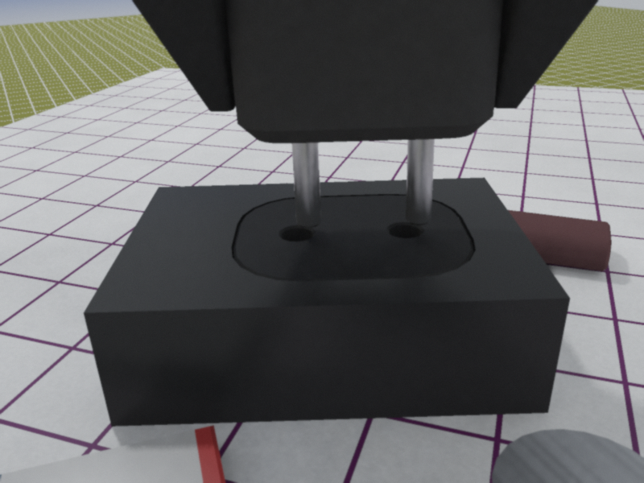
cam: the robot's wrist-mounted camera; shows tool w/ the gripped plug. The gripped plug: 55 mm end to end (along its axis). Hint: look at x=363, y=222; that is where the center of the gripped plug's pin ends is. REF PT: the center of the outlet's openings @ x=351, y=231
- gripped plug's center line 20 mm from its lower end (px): x=362, y=108
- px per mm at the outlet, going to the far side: 2.5
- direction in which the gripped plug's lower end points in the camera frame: [0.04, 0.90, 0.43]
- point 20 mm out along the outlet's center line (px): x=350, y=119
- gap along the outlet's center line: 1.7 mm
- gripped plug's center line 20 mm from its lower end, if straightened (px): x=364, y=109
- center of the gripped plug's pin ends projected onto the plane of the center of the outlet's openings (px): x=363, y=231

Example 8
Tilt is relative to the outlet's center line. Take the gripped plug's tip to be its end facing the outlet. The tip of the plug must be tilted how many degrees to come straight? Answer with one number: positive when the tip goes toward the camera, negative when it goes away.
-2°

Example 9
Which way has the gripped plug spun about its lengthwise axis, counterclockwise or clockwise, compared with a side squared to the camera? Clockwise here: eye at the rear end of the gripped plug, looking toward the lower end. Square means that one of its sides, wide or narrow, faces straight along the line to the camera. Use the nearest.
counterclockwise

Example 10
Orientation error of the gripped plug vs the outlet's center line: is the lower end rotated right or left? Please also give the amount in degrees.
1° right

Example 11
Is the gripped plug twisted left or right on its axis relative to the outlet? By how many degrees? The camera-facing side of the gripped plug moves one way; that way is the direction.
2° left
